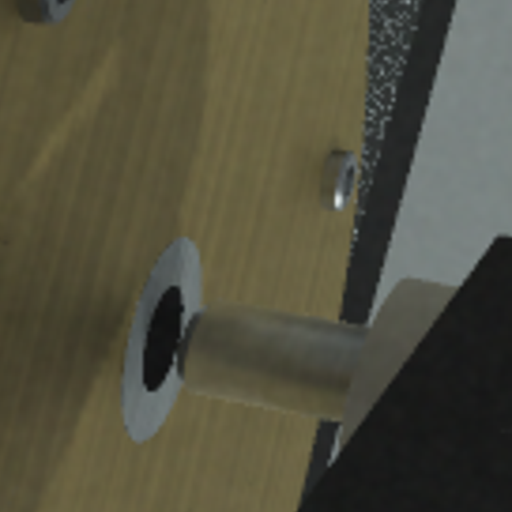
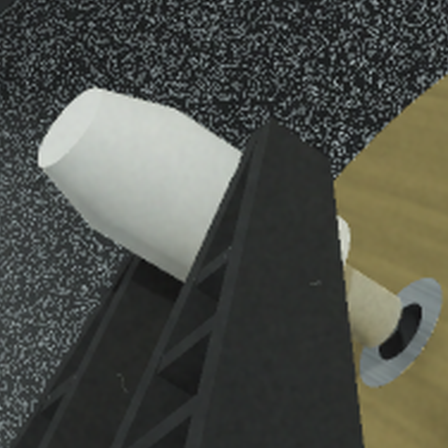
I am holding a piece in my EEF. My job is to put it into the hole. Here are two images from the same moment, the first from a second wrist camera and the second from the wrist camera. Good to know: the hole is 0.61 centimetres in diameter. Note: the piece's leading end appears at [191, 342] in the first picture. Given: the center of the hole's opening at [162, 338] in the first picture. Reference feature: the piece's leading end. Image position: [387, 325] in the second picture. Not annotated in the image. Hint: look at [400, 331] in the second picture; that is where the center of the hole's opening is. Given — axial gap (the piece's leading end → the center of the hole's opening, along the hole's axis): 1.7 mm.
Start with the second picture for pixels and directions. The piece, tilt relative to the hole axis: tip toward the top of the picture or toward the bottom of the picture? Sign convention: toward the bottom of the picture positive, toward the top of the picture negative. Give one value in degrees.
-1
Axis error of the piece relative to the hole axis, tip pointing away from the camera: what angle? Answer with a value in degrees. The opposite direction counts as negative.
+5
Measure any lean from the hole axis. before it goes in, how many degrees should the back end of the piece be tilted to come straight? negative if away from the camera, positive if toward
-5°
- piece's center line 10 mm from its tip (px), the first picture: [363, 376]
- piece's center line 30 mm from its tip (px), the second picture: [145, 174]
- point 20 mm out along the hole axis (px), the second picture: [244, 226]
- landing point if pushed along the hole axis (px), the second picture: [400, 333]
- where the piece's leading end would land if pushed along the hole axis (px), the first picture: [161, 339]
